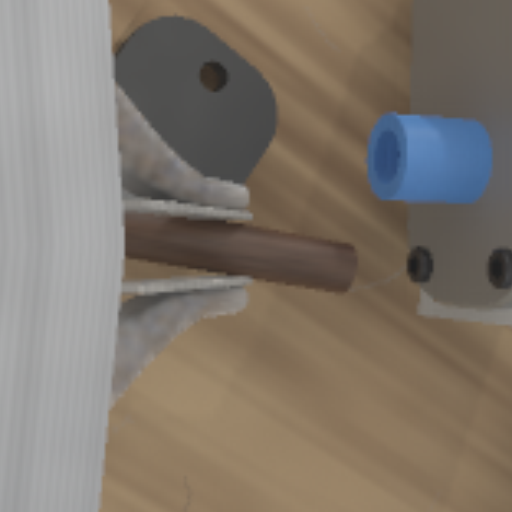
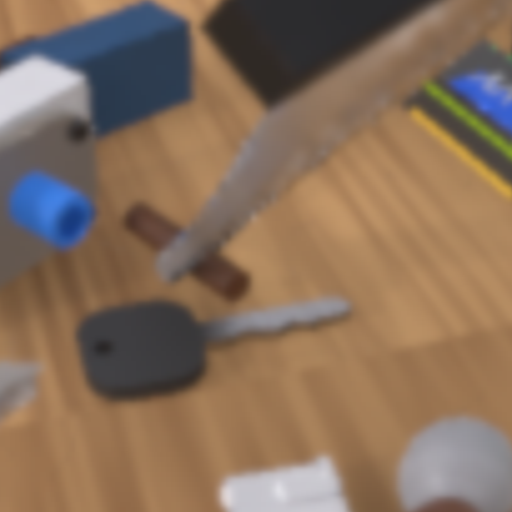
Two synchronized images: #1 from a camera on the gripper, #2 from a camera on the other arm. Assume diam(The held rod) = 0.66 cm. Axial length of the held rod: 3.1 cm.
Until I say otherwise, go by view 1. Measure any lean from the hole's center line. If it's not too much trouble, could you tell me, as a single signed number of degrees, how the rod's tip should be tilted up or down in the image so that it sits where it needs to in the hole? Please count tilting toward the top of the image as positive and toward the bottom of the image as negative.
+8°
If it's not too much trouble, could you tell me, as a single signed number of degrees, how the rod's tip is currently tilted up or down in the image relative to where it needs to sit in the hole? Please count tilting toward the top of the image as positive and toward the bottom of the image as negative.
-8°
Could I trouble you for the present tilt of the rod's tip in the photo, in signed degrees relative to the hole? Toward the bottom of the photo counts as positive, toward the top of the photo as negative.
+8°
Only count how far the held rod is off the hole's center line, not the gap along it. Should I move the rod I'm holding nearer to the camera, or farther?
I should move it nearer.
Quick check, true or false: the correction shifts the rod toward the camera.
True
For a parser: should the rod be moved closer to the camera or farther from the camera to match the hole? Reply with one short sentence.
It should be moved closer to the camera.
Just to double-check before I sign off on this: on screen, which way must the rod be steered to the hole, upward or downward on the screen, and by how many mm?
Upward, 14.5 mm
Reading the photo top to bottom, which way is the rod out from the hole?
Toward the bottom
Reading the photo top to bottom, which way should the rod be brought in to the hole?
Toward the top
